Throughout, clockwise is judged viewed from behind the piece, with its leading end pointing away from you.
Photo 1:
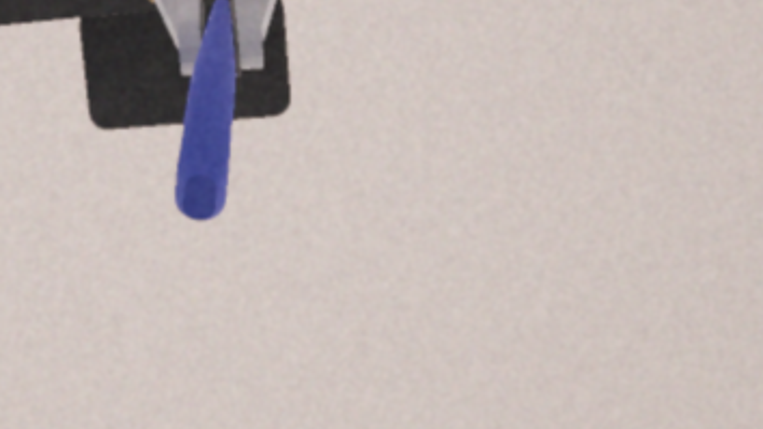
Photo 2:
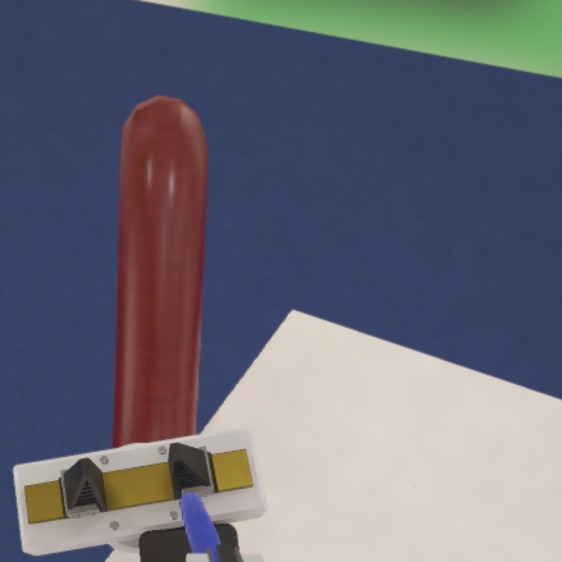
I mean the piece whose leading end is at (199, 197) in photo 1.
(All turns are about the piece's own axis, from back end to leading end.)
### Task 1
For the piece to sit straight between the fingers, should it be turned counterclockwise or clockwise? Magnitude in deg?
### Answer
10° clockwise
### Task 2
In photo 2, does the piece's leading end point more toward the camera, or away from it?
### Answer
away
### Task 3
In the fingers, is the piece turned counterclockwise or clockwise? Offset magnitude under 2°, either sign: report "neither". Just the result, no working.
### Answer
counterclockwise
